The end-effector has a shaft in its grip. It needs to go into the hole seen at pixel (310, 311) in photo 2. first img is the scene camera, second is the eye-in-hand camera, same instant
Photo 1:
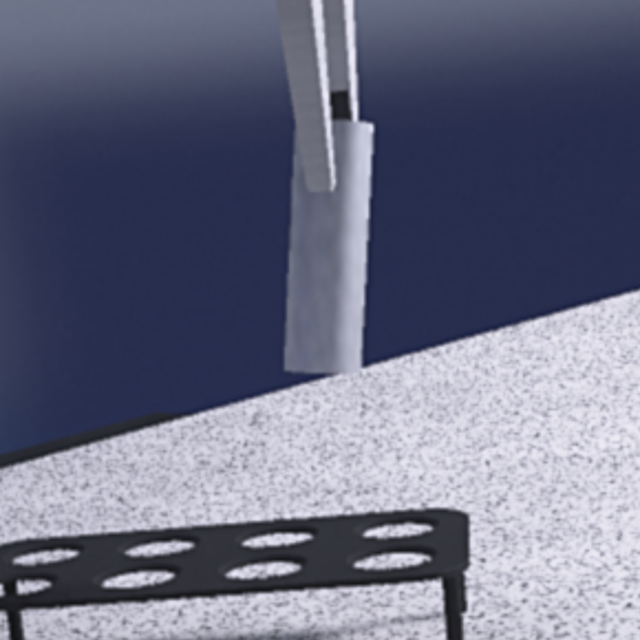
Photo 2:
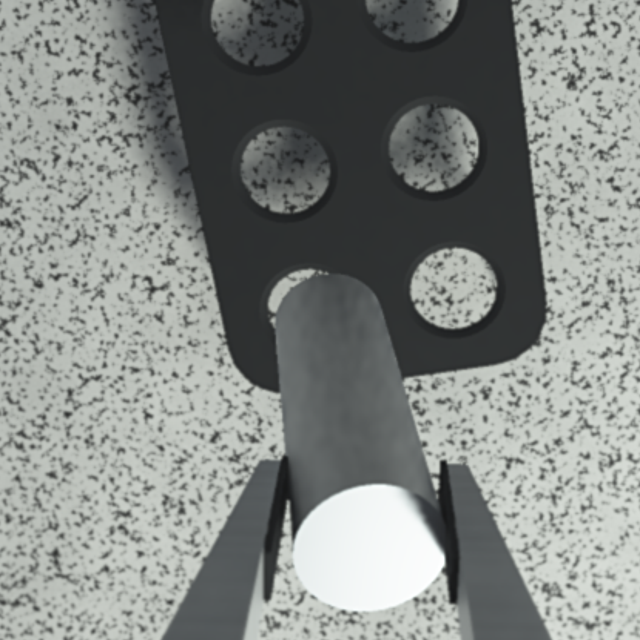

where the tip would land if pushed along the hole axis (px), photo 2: [338, 248]
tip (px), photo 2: [329, 322]
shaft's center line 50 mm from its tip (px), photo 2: [356, 471]
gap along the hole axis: 52 mm
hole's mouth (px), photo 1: [391, 556]

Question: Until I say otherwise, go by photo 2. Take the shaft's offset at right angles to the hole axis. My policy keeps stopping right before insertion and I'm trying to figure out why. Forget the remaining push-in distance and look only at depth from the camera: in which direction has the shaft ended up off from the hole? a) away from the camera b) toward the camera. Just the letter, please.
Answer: b
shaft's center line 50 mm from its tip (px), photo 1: [330, 190]
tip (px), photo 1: [322, 371]

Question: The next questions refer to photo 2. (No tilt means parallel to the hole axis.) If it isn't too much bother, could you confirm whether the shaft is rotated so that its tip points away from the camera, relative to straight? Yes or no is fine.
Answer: No

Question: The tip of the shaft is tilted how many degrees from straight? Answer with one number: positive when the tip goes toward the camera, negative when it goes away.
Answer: +6°

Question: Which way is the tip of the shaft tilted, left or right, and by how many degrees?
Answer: Left, 8 degrees

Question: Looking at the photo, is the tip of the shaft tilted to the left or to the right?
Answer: To the left.
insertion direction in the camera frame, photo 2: [-0.01, -0.27, 0.96]
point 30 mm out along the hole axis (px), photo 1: [382, 450]
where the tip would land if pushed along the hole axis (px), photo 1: [339, 551]
